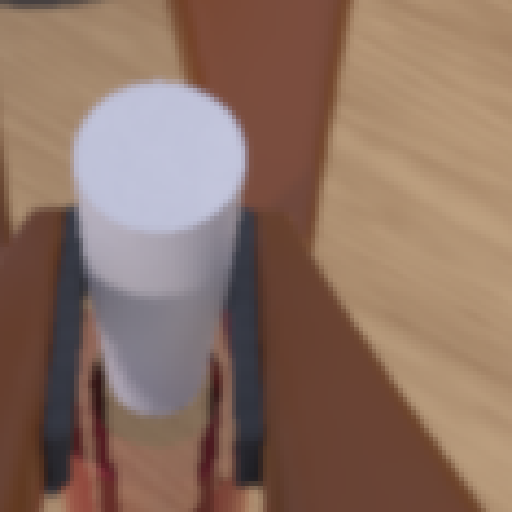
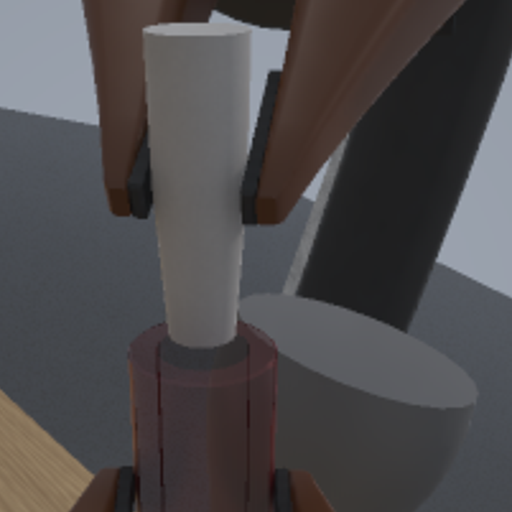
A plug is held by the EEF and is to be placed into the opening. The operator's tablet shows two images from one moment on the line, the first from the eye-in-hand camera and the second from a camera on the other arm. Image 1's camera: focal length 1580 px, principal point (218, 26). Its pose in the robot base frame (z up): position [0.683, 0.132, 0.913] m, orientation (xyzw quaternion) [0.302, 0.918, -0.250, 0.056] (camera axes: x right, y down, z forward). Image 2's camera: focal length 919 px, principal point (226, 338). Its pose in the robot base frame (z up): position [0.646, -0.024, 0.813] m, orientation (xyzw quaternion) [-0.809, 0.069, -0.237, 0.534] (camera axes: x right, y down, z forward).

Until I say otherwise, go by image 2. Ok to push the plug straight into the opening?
Yes. It's lined up and straight, so slide it straight in.
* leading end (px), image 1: (156, 370)
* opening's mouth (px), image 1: (155, 382)
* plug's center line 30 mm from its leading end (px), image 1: (158, 213)
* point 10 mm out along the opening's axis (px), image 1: (155, 335)
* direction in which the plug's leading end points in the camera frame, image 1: [-0.04, 0.58, 0.82]
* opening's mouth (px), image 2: (203, 347)
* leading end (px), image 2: (202, 333)
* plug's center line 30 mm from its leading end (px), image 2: (198, 105)
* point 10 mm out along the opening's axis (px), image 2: (202, 279)
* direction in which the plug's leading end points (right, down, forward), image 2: [0.00, 0.90, 0.43]
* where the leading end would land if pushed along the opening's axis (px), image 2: (202, 348)
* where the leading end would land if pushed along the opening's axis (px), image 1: (156, 380)
